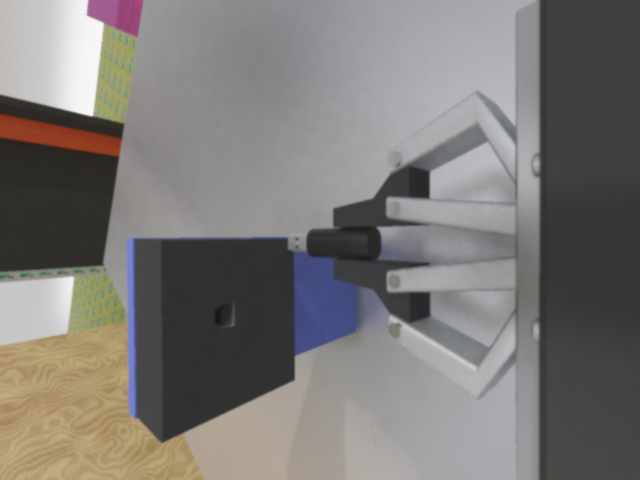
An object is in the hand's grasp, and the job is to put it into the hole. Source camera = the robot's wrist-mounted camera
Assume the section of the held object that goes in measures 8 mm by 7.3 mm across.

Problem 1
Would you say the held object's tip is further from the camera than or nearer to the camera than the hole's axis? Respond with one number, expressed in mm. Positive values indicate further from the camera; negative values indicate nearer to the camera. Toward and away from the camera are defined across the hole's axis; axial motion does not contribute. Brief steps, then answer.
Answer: Tip at (293, 242), hole at (225, 316)
Gap along the axis ≈ 0.2 mm
Pushed straight in, it lands at (293, 242)
Its miss has a component of 56.2 px further from the camera
Scale that way ≈ 1.96 px/mm
Offset = 56.2 / 1.96 = 28.7 mm
Final answer: +28.7
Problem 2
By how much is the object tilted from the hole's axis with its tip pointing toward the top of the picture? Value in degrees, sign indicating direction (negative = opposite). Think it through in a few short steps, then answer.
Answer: Tip at (293, 242)
30 mm back along its center line: (348, 243)
If it were straight, that would be at (347, 243)
The difference has a component of 0.4 px toward the top of the picture
At about 2.58 px/mm, that's 0.4 / 2.58 = 0.2 mm
Its back end leans asin(0.2 / 30) = 0° that way
Final answer: 0
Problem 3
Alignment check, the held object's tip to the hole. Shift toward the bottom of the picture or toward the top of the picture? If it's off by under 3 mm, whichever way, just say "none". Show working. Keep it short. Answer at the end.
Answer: Tip at (293, 242), hole at (225, 316)
Gap along the axis ≈ 0.2 mm
Pushed straight in, it lands at (293, 242)
Its miss has a component of 80.6 px toward the top of the picture
Scale that way ≈ 2.48 px/mm
Offset = 80.6 / 2.48 = 32.5 mm
Final answer: Down
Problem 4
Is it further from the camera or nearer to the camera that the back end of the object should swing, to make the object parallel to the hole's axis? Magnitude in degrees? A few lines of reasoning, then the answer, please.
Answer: If it were straight, the object would be seen about 43° from end-on
It's seen about 45° from end-on
Its back end leans 45 - 43 = 2° further from the camera, so its tip points nearer to the camera
Final answer: Nearer, 2°
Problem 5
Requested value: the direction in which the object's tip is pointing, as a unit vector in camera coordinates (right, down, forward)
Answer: [-0.76, 0.00, 0.65]
